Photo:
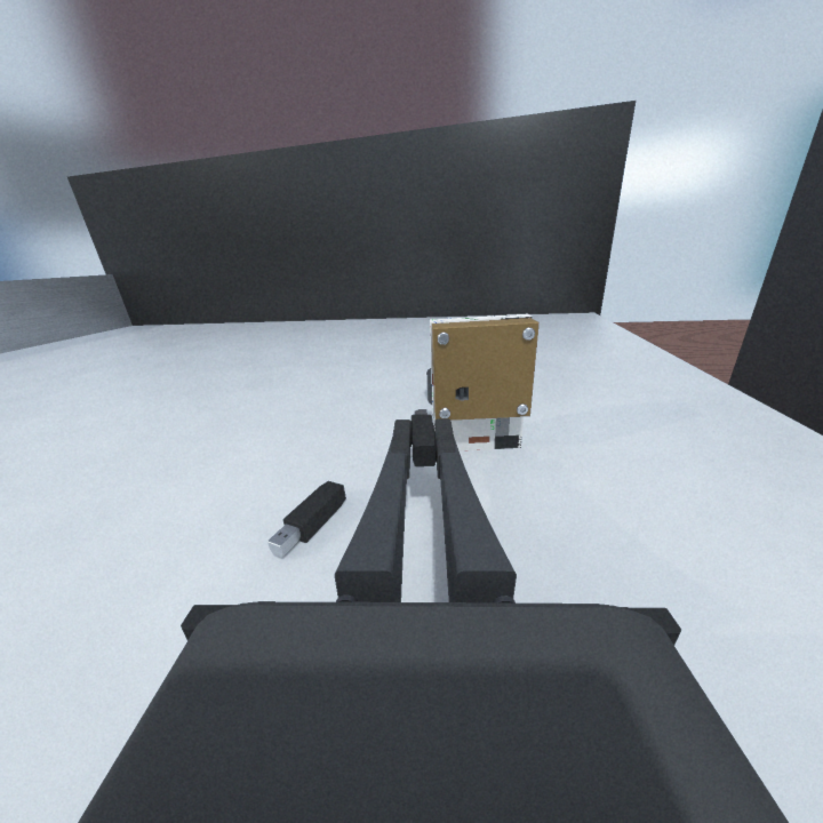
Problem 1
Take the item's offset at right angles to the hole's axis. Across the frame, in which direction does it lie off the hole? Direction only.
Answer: left

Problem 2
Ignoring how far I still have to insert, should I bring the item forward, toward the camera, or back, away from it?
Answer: I should bring it forward.

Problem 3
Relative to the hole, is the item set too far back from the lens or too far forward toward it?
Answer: Too far back from the lens, 7.5 mm.

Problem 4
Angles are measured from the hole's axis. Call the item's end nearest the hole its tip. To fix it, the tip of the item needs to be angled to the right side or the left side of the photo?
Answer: It needs to be angled to the right side.

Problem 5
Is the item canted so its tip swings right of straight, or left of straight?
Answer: Left

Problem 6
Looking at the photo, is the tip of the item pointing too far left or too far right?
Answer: It's pointing too far left.
